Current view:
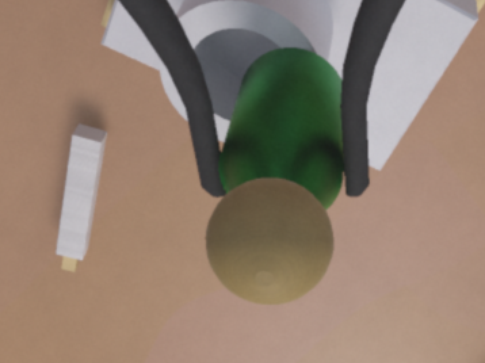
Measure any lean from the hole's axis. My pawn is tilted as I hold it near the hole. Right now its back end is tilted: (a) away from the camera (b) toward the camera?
b
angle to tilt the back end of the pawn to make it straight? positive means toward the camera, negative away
-7.3°
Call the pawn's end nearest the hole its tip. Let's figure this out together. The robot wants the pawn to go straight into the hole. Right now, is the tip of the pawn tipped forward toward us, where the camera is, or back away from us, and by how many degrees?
Back away from us, 7.3 degrees.
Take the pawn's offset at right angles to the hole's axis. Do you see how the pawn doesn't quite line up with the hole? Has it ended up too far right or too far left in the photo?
It's ended up too far right.
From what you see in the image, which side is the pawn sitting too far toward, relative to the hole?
The right
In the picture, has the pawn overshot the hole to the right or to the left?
It has overshot to the right.
